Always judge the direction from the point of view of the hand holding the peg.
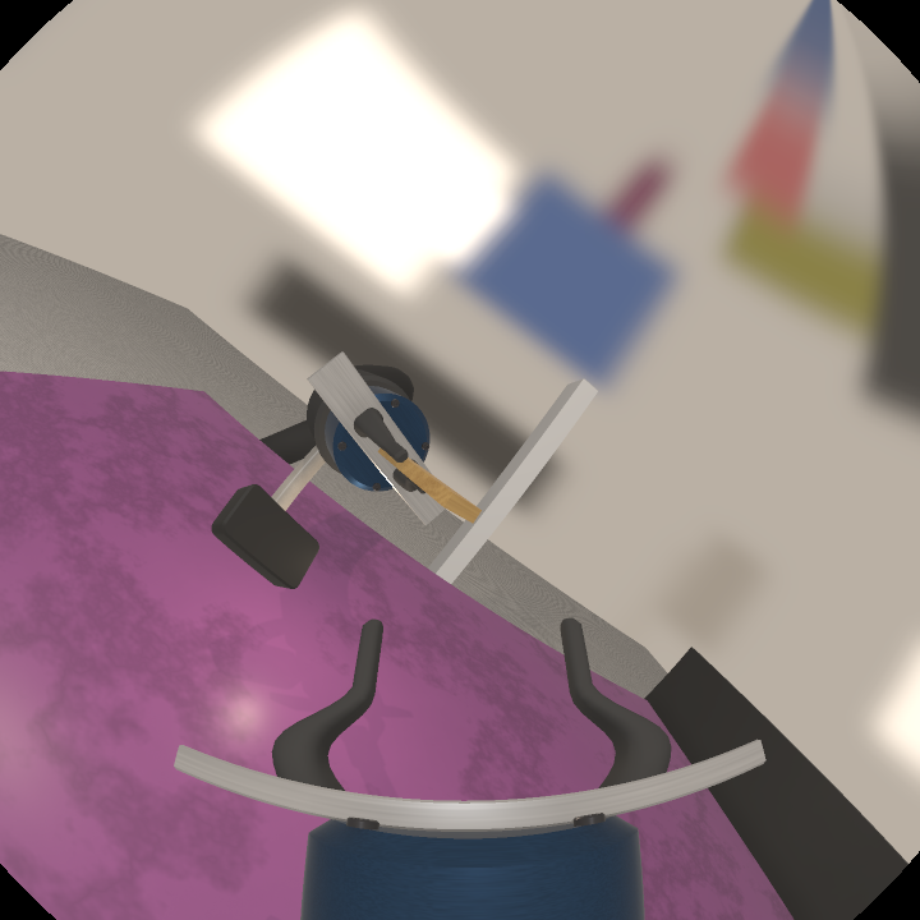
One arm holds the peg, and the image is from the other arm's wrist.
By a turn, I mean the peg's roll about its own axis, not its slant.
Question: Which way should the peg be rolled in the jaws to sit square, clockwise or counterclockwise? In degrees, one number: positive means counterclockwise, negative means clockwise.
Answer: 18

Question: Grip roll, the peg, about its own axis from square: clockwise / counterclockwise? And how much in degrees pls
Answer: 18 degrees clockwise
